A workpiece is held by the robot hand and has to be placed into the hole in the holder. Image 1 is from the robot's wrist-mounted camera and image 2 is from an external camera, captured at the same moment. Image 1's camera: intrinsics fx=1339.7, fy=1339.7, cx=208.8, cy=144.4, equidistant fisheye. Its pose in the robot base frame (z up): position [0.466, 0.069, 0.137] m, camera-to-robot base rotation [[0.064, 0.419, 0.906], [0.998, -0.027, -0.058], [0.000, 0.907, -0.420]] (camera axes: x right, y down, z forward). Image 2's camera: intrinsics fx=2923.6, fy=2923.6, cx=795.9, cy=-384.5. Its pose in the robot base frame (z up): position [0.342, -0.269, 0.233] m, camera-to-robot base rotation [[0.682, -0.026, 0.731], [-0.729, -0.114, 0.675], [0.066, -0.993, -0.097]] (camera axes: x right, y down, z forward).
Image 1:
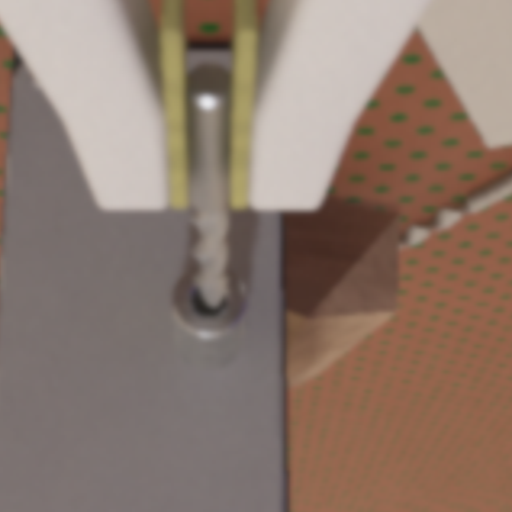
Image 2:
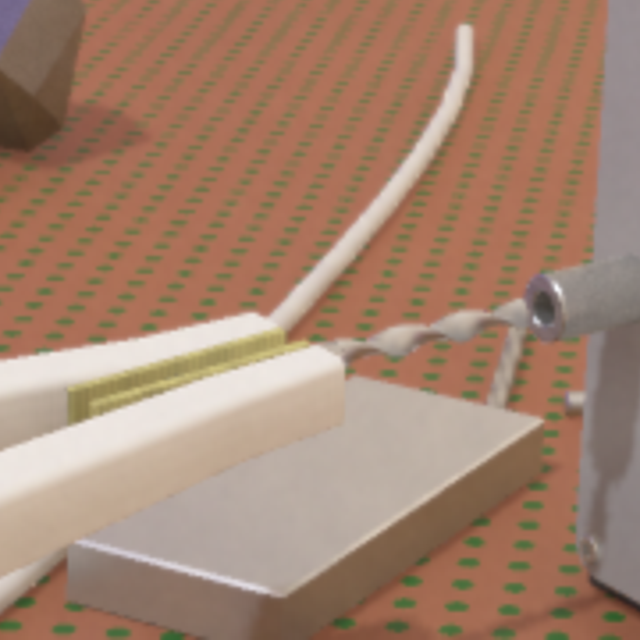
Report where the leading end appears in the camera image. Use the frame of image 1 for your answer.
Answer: (209, 291)

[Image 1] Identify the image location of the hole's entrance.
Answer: (209, 299)

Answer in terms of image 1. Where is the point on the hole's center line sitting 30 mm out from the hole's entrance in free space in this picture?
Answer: (209, 222)

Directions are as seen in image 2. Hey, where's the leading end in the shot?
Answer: (523, 313)

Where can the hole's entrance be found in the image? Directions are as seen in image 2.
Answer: (542, 309)

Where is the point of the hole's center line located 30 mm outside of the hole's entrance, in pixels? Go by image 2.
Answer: (385, 345)

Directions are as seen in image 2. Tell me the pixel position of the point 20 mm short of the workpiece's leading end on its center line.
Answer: (419, 337)

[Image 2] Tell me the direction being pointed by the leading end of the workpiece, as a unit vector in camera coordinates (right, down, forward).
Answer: [0.73, -0.02, 0.69]

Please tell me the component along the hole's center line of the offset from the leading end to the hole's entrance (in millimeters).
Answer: 3.8

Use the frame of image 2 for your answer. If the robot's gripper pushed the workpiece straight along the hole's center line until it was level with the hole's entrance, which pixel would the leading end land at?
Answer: (542, 308)

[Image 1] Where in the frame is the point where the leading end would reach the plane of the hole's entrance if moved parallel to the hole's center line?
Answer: (209, 300)

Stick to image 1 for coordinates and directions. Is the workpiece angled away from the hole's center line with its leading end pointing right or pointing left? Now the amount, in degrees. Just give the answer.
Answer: 0 degrees
